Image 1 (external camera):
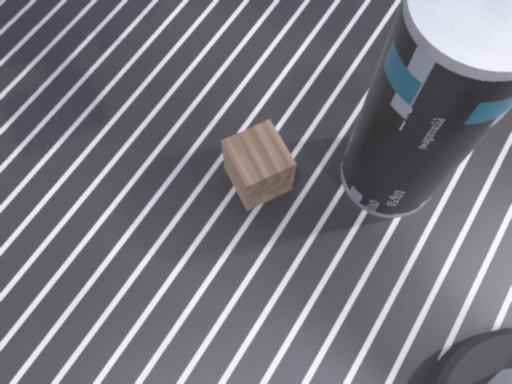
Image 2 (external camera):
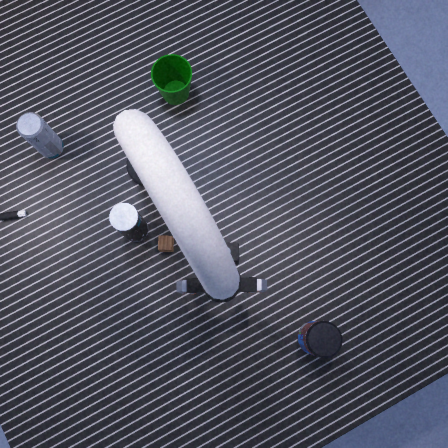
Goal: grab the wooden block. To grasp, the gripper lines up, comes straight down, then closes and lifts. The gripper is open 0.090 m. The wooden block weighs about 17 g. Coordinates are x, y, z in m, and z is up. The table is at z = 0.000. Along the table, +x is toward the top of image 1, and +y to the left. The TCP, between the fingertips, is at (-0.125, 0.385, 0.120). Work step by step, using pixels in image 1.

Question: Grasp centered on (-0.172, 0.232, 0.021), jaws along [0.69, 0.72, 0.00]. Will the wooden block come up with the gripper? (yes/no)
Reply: Open fingertips: (201, 138) and (327, 250)
Their height above the table: 0.021 m
Way in: clear.
The fingers overlap it by 0.013 m from their tips.
Width at the pads: 0.029 m
Once gripped, the pads press on it head-on.
Weight: about 17 g
Center of mass: (258, 166), 0.011 m horizontally from the middle of where it's gripped
The pads can hold that.
Answer: yes
